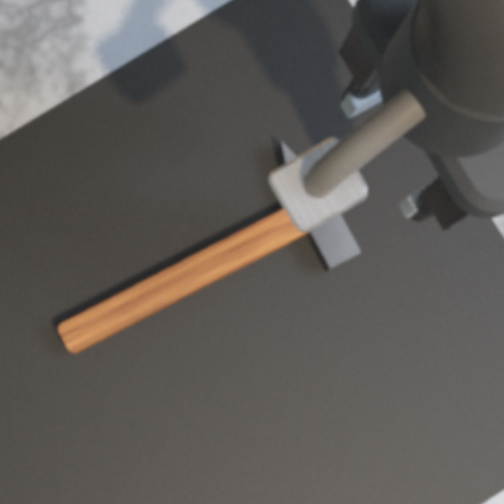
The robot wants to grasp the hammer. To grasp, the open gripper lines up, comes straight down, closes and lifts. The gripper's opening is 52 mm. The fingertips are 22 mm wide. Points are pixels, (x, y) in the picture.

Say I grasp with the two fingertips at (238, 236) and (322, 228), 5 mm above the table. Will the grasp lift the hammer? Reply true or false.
false
